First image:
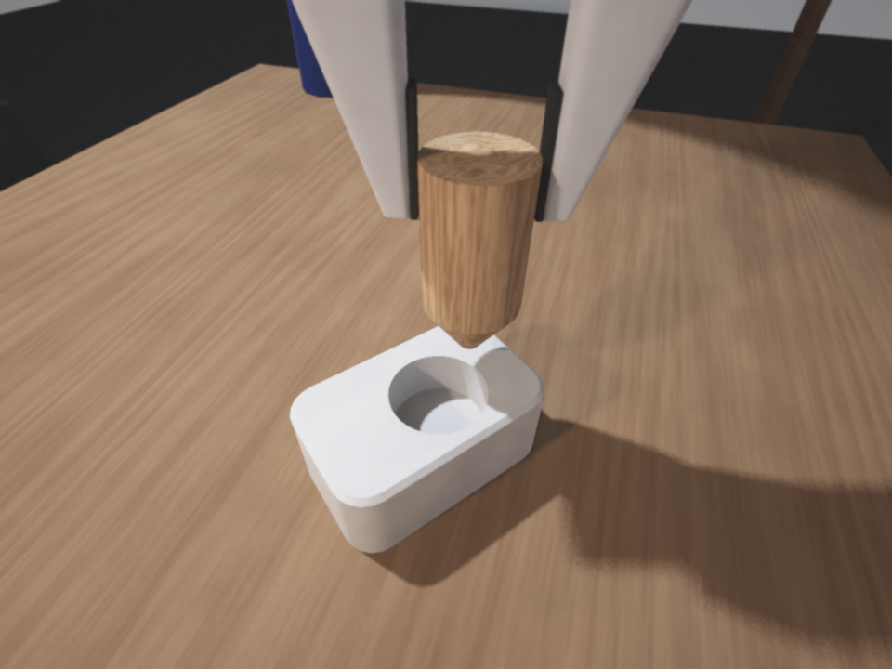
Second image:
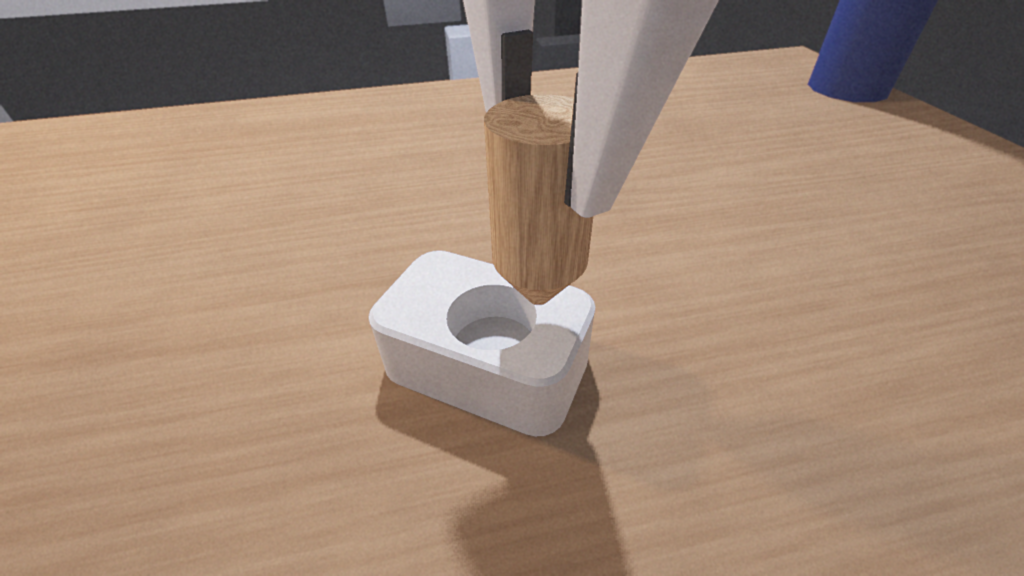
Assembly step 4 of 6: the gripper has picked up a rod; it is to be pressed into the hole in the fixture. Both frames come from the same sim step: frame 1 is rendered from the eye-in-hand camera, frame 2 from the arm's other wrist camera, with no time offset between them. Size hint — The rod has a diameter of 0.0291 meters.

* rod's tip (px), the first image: [469, 342]
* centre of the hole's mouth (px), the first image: [438, 392]
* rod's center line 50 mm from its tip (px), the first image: [477, 199]
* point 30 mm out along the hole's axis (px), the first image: [438, 321]
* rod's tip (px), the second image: [538, 298]
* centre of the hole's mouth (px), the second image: [491, 314]
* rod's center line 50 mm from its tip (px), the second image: [542, 159]
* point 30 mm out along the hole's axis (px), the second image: [486, 246]
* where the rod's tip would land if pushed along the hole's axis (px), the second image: [538, 317]
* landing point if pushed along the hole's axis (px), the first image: [467, 361]
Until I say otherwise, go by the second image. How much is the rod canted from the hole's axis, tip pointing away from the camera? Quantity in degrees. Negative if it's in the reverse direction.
0
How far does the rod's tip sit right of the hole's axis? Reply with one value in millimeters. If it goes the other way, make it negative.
16.0
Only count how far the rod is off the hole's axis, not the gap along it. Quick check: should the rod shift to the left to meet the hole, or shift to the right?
It should shift to the left.
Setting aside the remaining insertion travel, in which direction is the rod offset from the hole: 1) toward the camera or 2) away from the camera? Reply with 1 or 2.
1
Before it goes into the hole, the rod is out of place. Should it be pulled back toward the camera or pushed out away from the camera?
Pushed out
